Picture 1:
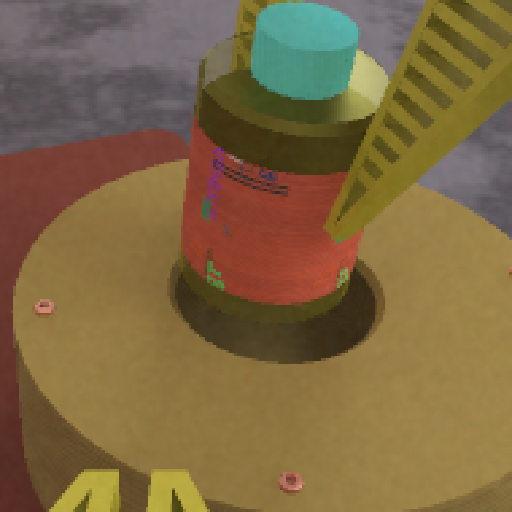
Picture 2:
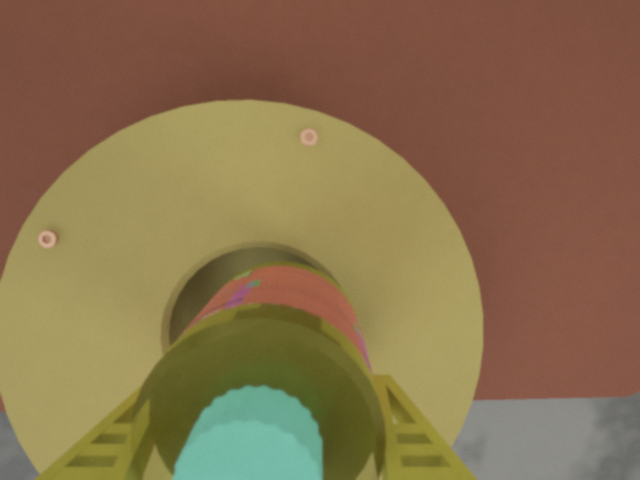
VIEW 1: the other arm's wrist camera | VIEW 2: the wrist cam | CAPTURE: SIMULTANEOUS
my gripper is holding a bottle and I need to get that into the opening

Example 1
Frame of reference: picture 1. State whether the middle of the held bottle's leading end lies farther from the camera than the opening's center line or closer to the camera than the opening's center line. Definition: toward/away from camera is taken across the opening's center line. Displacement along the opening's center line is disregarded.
Farther
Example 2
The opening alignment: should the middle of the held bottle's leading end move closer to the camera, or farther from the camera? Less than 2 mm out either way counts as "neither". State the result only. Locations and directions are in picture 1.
Closer
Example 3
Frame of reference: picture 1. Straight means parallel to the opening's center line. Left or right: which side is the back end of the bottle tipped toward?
Right
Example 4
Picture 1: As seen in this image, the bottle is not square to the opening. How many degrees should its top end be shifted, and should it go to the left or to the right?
3 degrees, to the left
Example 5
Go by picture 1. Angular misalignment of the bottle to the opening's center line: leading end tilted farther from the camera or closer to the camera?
Farther
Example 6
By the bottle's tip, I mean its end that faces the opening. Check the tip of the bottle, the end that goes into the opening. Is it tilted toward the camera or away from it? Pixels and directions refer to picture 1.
Away from it
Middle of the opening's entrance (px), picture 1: (276, 288)
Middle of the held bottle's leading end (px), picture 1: (263, 267)
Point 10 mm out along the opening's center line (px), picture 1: (280, 258)
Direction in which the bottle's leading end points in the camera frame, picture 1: [-0.11, 0.78, 0.62]
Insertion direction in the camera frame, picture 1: [-0.07, 0.83, 0.55]
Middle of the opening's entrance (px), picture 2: (258, 336)
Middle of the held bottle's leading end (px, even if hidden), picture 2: (282, 336)
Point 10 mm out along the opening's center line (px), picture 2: (258, 347)
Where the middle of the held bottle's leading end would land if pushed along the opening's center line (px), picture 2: (282, 334)
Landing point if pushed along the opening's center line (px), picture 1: (262, 274)
